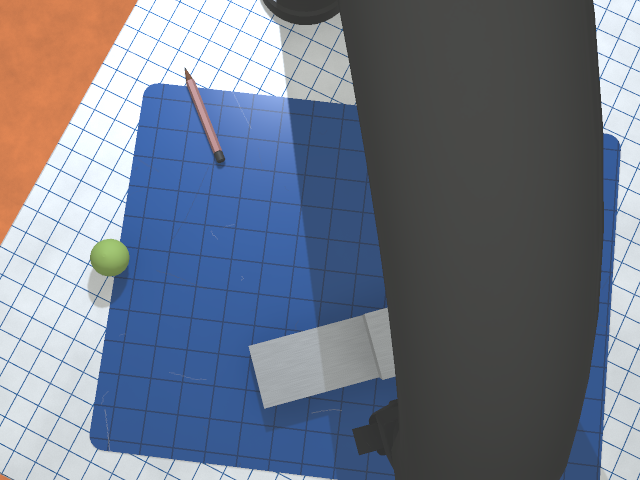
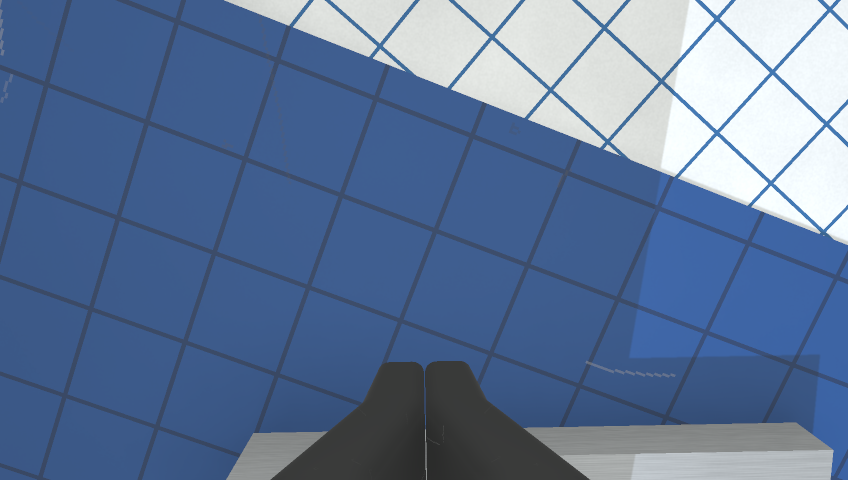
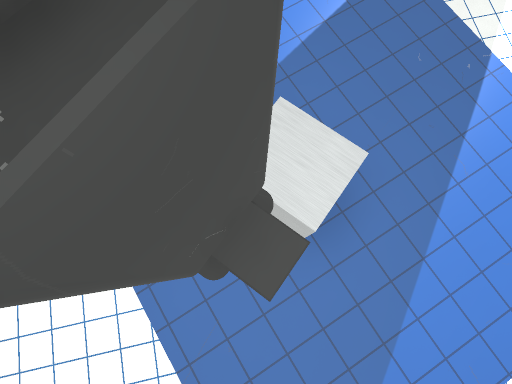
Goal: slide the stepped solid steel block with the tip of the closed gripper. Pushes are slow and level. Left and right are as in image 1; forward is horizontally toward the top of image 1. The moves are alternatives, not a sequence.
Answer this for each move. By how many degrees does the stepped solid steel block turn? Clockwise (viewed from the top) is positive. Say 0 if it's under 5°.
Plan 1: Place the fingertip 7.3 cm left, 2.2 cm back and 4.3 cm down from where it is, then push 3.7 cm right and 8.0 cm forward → 32
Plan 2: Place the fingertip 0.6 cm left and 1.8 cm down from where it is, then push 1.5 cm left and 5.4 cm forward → 0
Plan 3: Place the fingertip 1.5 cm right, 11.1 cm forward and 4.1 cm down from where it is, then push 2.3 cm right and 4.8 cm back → 25
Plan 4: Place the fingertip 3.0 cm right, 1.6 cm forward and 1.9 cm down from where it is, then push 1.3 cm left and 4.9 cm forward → -22
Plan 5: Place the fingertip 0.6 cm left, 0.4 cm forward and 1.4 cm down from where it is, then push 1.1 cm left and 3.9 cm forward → 0
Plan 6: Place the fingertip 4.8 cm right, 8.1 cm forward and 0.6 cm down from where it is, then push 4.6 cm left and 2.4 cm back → 0
